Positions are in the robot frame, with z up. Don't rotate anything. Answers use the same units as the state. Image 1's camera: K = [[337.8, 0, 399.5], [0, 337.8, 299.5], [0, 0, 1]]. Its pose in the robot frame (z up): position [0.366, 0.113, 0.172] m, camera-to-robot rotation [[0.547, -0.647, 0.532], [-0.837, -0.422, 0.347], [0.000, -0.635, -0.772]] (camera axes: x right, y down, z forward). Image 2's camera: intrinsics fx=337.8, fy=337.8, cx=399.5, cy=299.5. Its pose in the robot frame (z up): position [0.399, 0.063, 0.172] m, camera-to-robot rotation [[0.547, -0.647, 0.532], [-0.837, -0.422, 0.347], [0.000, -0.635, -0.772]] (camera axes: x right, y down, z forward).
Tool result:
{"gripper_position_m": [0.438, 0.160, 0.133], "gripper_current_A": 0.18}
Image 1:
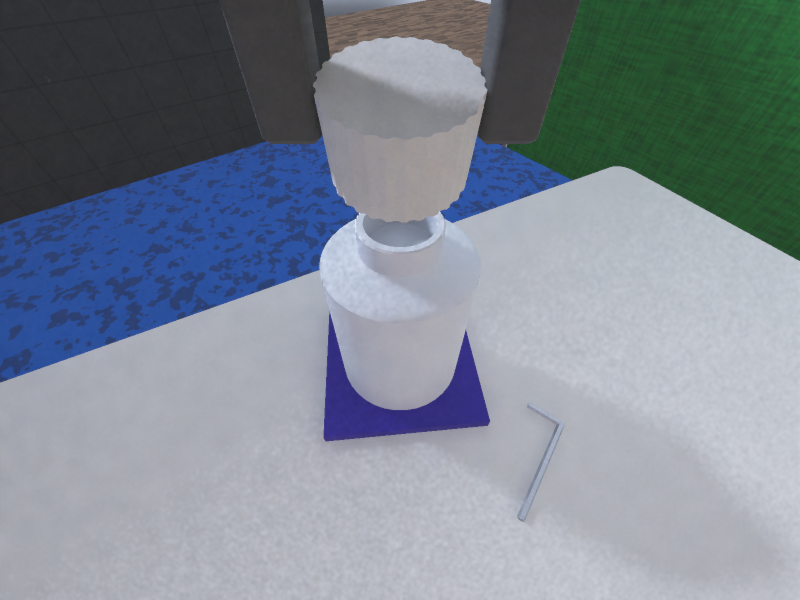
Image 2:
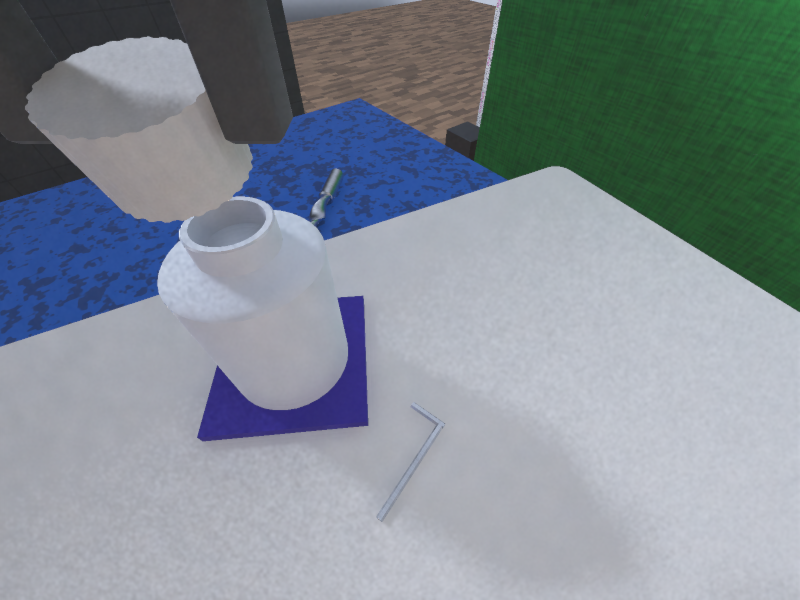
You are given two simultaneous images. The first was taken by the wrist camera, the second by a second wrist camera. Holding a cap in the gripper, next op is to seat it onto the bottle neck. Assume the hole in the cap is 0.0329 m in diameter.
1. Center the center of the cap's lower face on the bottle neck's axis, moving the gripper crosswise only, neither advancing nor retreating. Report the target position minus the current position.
[0.007, 0.004, 0.000]
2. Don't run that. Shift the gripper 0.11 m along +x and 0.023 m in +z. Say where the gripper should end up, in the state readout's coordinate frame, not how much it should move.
[0.548, 0.160, 0.156]
